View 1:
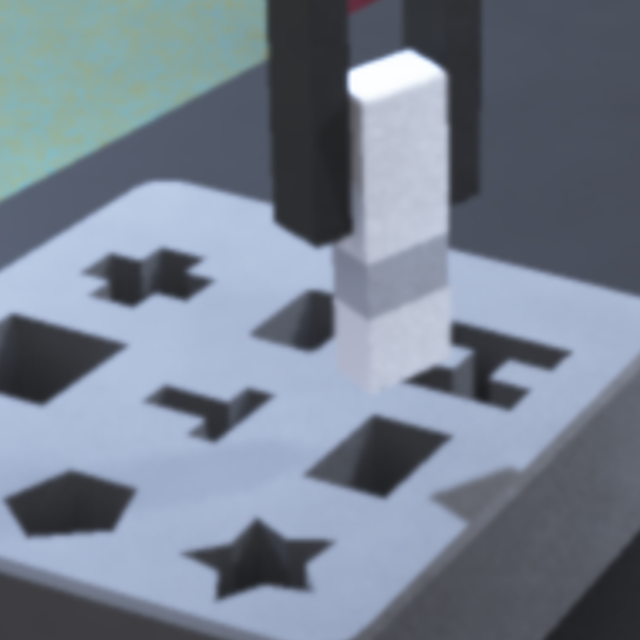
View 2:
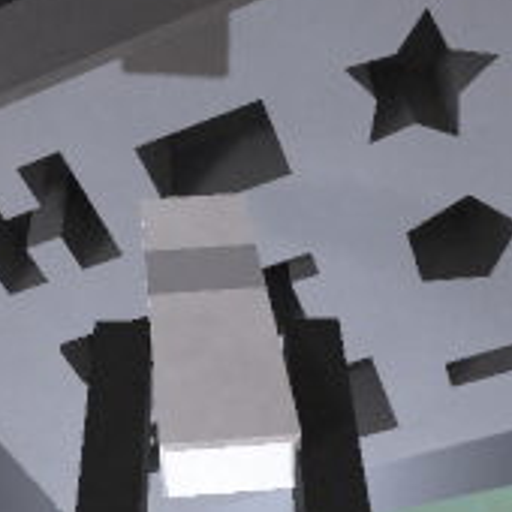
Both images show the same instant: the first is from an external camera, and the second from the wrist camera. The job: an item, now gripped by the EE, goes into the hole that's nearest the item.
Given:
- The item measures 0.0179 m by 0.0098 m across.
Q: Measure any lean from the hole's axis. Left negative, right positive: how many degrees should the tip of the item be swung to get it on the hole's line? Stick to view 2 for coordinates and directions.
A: 4°
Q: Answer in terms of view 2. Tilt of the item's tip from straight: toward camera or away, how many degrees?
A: Away, 5°
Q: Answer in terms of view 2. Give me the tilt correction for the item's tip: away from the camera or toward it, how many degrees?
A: Toward the camera, 5°
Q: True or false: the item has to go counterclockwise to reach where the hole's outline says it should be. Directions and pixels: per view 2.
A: True.
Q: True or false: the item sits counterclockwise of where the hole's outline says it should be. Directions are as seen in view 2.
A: False.
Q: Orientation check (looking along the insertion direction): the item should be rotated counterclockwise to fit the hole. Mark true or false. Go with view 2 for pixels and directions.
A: True
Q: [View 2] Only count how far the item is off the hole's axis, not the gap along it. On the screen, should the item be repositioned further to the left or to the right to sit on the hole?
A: It should be repositioned further to the right.
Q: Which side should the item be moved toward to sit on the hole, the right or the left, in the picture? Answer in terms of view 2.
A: right
